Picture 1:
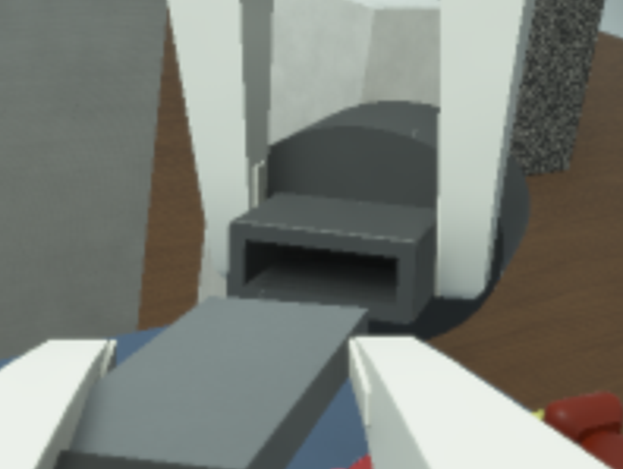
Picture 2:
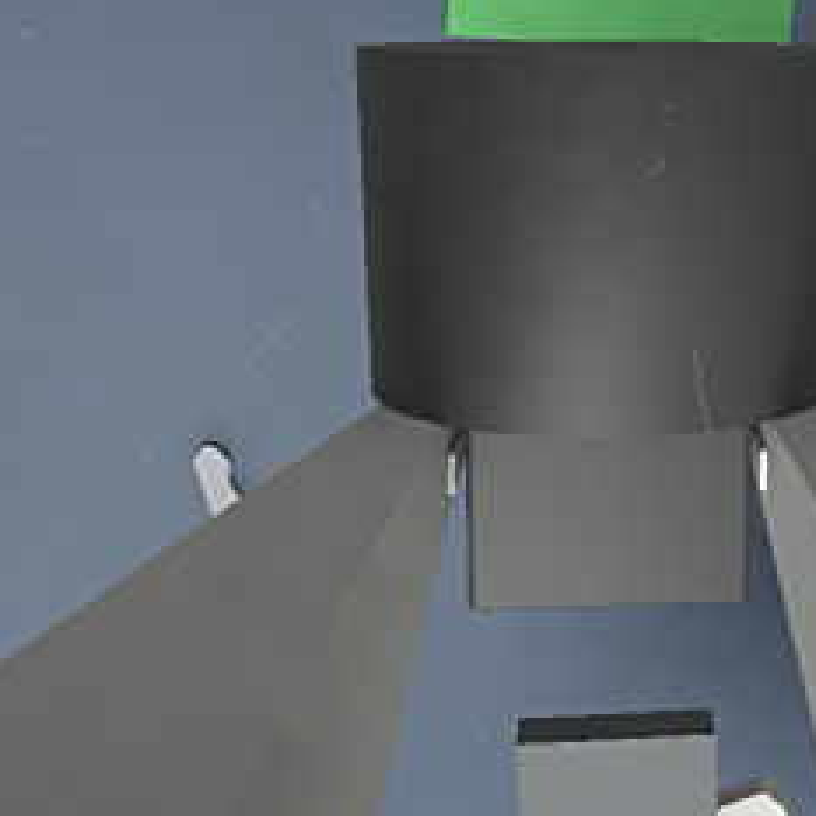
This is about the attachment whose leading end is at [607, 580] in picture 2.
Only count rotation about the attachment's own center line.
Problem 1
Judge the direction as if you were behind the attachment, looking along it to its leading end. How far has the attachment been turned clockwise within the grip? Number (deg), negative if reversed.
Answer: -2.3
